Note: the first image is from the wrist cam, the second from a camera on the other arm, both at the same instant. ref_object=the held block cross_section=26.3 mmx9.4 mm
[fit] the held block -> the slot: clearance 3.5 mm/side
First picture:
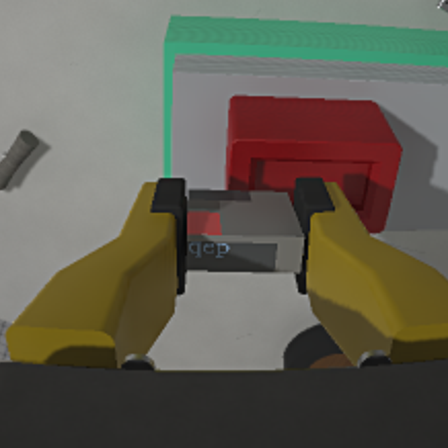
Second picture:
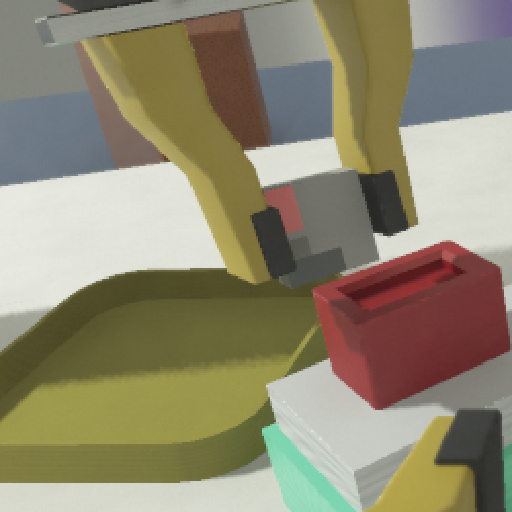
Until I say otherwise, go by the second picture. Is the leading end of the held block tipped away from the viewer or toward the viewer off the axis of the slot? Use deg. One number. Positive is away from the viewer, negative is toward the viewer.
-11.3
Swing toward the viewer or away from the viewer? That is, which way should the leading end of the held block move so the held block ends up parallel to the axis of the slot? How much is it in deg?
Away, 11.3 deg
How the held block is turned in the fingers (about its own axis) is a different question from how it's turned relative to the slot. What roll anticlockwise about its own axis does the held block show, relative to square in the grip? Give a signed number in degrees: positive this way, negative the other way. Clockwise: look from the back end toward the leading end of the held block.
-3.1
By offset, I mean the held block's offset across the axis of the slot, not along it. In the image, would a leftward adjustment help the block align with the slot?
No
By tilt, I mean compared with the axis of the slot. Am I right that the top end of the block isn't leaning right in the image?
Yes
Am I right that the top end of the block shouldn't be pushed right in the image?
No
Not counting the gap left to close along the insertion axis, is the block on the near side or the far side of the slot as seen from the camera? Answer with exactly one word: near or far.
near
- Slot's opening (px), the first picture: (313, 190)
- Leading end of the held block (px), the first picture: (236, 206)
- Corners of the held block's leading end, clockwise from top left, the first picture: (187, 188), (287, 192), (283, 223), (186, 221)
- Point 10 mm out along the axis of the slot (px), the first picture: (318, 210)
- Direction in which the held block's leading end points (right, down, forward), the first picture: [-0.04, -0.26, 0.97]
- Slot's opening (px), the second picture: (407, 278)
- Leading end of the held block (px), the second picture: (330, 271)
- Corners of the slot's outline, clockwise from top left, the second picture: (344, 288), (441, 252), (469, 268), (370, 306)
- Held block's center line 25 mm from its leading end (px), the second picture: (307, 185)
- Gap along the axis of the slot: 10 mm
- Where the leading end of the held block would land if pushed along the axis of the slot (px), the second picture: (338, 303)
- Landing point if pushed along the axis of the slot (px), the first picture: (235, 186)
